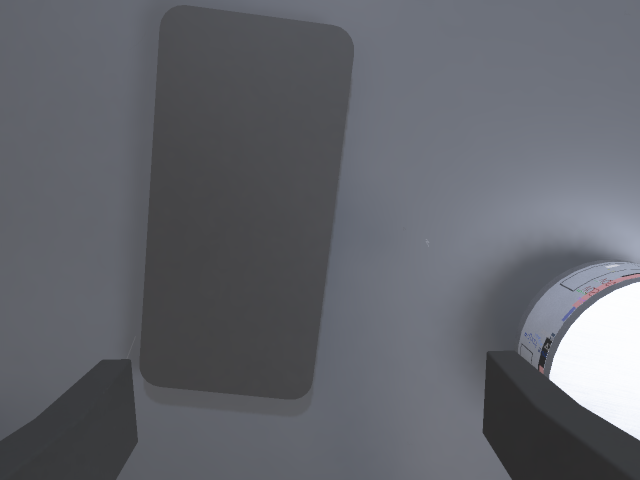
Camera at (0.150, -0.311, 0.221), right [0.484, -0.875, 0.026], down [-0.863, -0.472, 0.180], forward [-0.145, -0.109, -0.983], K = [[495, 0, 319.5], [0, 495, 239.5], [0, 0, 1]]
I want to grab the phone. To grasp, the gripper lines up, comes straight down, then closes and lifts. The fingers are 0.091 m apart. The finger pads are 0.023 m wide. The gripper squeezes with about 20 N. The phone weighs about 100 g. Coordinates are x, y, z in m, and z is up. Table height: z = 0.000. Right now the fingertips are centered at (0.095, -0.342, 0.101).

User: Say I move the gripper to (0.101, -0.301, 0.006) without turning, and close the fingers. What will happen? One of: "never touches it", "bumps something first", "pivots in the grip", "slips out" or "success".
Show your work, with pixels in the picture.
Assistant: Open fingertips: (129, 240) and (338, 236)
Their height above the table: 0.006 m
Way in: clear.
The fingers overlap it by 0.003 m from their tips.
Width at the pads: 0.081 m
Once gripped, the pads press on it about 5° from head-on.
Weight: about 100 g
Center of mass: (242, 215), 0.010 m horizontally from the middle of where it's gripped
The pads can hold that.
Answer: success

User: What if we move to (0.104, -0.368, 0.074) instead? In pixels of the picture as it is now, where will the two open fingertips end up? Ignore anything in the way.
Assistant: (253, 370) and (540, 363)

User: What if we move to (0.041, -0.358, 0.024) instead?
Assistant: (176, 430) and (387, 424)

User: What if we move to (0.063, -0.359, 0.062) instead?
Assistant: (177, 440) and (436, 433)
